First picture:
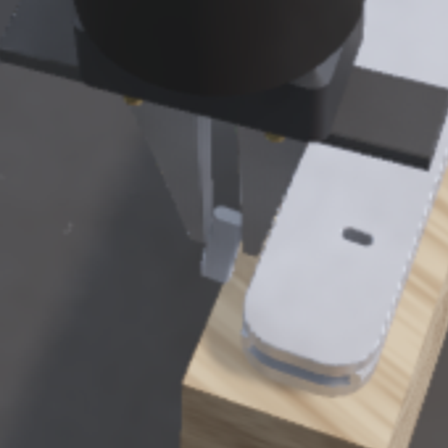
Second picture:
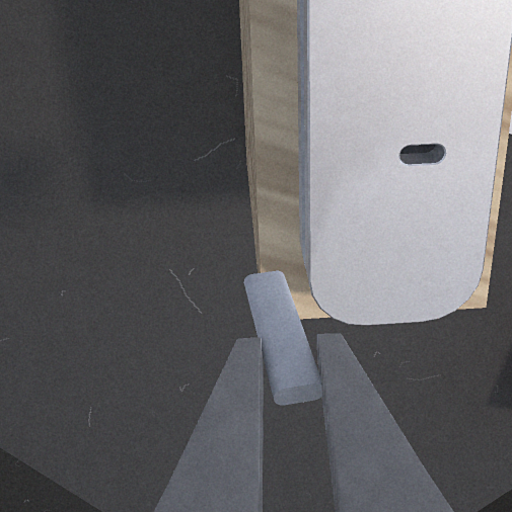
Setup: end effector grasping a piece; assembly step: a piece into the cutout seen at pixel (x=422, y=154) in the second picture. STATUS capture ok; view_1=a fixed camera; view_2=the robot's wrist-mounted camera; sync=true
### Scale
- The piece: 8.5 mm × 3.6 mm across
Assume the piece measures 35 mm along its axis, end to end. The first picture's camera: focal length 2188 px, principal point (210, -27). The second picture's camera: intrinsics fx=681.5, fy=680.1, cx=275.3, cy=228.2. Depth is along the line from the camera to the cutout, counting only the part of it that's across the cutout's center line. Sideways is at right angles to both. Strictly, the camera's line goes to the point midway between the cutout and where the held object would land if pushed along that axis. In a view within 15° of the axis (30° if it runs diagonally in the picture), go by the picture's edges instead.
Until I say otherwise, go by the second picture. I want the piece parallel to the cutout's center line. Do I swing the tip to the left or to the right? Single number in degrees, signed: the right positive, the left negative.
+5
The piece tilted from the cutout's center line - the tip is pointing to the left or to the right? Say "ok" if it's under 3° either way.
left
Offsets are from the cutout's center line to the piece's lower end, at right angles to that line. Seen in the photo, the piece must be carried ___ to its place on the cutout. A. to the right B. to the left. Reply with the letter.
A
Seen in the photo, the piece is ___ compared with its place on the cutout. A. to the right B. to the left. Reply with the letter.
B
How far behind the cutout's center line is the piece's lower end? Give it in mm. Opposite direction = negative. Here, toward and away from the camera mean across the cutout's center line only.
+13.3
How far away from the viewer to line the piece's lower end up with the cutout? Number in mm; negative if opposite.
-13.3
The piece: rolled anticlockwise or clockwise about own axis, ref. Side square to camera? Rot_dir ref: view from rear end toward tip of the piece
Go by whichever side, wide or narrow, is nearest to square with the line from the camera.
clockwise
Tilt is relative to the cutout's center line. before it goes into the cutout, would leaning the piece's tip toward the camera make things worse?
yes
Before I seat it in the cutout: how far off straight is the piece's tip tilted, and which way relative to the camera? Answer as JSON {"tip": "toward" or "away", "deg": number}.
{"tip": "toward", "deg": 5}
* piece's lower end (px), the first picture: (215, 273)
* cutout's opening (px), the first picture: (357, 236)
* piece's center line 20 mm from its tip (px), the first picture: (223, 241)
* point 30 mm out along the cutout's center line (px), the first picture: (366, 177)
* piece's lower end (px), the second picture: (264, 279)
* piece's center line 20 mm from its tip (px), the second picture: (282, 339)
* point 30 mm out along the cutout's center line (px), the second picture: (474, 221)
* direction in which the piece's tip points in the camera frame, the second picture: [-0.18, -0.47, 0.86]
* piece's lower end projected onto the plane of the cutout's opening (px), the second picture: (263, 276)
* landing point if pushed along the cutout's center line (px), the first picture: (215, 276)
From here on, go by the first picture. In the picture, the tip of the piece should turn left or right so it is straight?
right
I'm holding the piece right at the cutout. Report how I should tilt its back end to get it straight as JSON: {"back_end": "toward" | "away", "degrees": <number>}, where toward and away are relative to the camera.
{"back_end": "away", "degrees": 4}
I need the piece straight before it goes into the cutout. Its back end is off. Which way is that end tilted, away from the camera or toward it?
Toward the camera.
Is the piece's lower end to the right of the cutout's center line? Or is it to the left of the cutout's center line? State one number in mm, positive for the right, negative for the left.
-36.6
